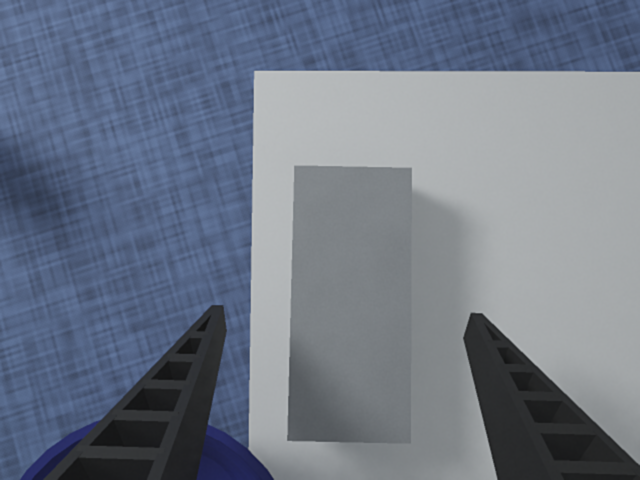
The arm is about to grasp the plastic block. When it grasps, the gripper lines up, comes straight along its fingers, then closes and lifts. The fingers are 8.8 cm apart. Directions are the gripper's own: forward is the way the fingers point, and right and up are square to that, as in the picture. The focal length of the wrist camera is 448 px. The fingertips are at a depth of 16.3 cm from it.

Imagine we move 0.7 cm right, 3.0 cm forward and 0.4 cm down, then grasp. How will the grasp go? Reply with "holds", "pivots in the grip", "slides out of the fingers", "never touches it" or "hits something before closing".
holds
